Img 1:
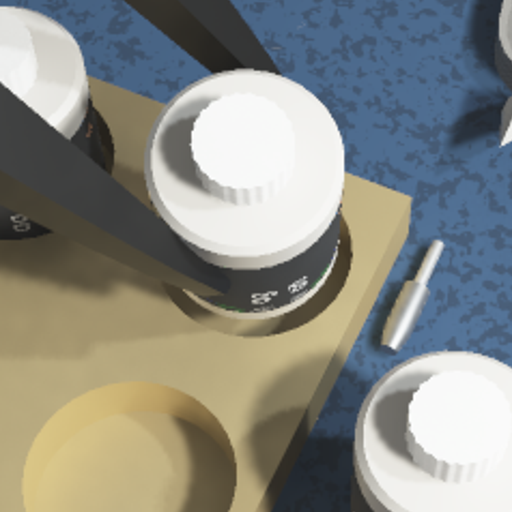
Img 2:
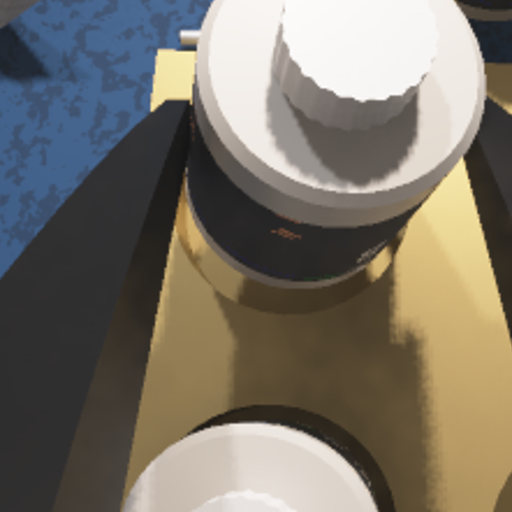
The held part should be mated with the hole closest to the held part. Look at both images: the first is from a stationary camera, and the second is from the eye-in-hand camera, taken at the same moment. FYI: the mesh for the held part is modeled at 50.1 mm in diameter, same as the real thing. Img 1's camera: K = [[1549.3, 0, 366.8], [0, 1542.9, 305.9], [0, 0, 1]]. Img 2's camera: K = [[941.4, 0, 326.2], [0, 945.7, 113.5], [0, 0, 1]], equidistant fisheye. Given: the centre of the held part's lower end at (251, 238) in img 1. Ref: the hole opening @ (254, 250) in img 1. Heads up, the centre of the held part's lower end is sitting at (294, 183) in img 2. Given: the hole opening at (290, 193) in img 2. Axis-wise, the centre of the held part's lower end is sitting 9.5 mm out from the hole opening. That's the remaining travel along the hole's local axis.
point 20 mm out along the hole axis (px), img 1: (251, 214)
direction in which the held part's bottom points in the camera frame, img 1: [-0.04, 0.27, 0.96]
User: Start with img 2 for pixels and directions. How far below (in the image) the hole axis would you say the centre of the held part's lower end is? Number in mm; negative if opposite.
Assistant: 0
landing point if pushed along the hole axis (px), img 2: (297, 193)
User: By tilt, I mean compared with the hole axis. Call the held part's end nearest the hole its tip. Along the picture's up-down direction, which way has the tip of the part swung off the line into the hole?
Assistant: Downward
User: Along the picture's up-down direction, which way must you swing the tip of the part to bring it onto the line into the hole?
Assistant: Upward
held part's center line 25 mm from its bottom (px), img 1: (248, 209)
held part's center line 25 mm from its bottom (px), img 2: (311, 143)
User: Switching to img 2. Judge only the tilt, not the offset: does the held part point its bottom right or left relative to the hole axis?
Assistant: left
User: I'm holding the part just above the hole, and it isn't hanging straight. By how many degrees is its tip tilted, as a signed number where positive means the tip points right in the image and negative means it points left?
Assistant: -11.7°
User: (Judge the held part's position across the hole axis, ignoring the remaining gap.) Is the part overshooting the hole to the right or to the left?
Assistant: right
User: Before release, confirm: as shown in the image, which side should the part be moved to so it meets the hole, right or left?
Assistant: Left
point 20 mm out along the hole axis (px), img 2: (284, 172)
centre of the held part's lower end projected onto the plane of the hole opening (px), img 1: (252, 254)
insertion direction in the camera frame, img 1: [-0.03, 0.48, 0.88]
